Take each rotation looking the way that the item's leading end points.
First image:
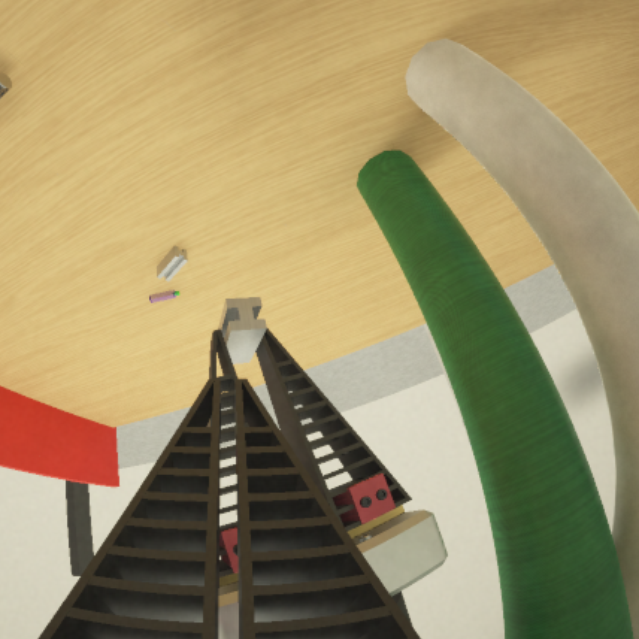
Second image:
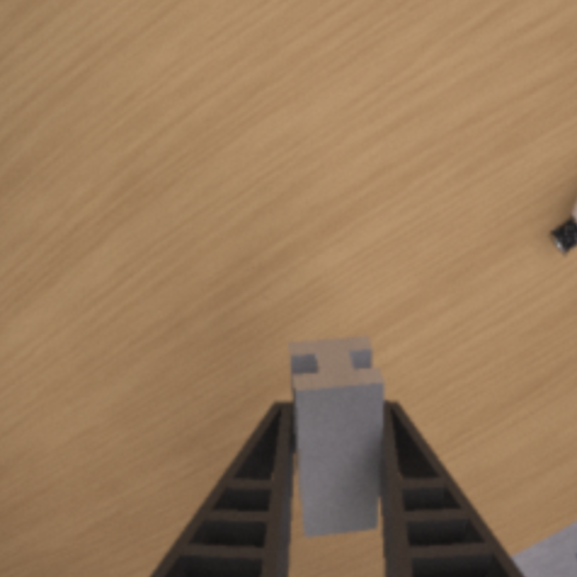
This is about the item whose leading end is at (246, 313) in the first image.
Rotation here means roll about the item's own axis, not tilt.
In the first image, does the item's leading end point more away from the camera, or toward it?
toward
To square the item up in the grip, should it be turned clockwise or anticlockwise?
clockwise
